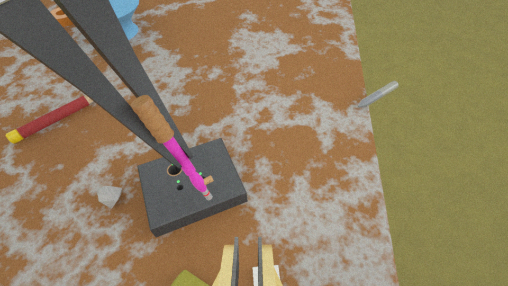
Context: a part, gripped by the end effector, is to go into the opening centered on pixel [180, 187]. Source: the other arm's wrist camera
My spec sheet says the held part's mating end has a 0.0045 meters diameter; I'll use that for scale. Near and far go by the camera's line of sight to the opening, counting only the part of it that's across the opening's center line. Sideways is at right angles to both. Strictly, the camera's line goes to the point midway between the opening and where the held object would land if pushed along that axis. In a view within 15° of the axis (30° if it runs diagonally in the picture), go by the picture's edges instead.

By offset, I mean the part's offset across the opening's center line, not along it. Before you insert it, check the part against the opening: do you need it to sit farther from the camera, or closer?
Farther
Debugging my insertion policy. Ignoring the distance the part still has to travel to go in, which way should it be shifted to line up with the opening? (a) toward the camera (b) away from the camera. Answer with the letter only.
b
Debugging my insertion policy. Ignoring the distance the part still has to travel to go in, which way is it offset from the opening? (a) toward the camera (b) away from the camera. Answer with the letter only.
a
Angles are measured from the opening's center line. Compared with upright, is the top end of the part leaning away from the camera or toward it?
away
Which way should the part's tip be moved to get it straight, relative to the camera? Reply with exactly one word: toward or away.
away
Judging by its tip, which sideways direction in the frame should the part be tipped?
Left
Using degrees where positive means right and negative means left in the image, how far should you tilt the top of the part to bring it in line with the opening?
11°
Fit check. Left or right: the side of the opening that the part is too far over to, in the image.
Right
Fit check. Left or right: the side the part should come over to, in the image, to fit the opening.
Left
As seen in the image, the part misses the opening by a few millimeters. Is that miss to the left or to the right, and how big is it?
To the right, 16.8 mm
